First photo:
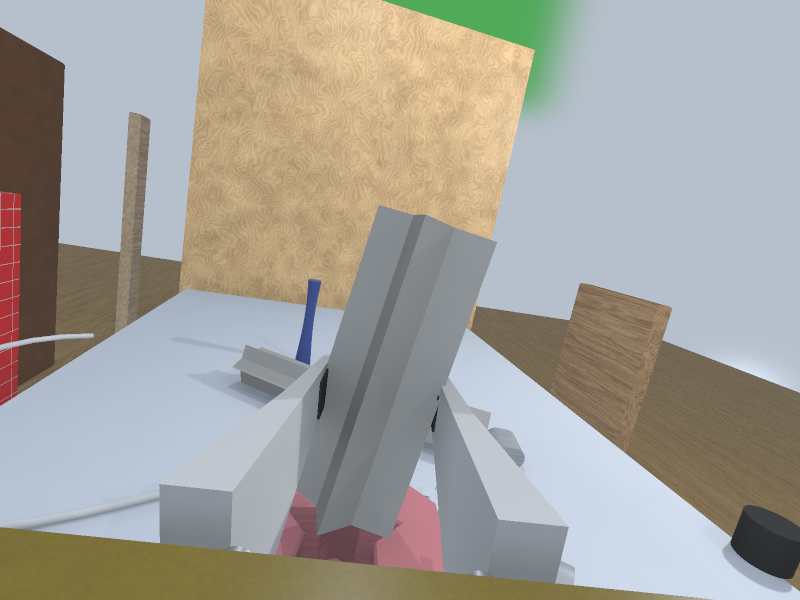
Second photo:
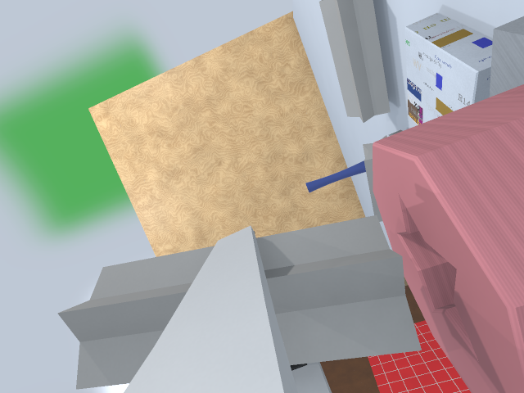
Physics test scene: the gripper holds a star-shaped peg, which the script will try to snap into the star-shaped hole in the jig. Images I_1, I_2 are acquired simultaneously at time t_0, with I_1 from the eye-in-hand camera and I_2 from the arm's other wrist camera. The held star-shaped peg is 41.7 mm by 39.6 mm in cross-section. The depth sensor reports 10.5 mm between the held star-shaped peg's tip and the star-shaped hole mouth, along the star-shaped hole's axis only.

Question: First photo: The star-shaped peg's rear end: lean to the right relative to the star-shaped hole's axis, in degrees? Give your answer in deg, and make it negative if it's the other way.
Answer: 8
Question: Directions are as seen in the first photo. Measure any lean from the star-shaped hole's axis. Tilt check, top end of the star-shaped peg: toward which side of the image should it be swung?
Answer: Left
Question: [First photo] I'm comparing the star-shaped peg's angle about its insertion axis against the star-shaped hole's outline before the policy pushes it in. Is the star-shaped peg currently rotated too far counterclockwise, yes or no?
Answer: Yes.
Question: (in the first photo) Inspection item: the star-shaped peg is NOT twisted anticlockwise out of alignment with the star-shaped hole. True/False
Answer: False
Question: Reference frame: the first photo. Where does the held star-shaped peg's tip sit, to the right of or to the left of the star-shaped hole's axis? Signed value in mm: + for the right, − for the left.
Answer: -0.4
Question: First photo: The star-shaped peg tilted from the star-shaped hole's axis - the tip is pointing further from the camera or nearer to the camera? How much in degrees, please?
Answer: Nearer, 4°
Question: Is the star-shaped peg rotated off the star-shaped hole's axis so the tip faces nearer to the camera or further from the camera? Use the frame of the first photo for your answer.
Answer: Nearer
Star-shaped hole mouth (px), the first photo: [341, 527]
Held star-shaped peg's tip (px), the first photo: [344, 501]
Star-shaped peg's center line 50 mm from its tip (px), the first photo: [387, 378]
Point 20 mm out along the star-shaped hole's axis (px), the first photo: [349, 480]
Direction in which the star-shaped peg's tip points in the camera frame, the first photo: [-0.32, 0.94, 0.11]
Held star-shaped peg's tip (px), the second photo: [394, 280]
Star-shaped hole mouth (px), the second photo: [427, 270]
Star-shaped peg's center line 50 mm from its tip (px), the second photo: [245, 303]
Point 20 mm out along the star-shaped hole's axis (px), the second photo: [365, 289]
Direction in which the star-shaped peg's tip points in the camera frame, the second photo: [0.96, -0.21, -0.17]
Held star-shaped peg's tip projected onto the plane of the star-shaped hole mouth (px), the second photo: [427, 270]
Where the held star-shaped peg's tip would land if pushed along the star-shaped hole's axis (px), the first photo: [340, 526]
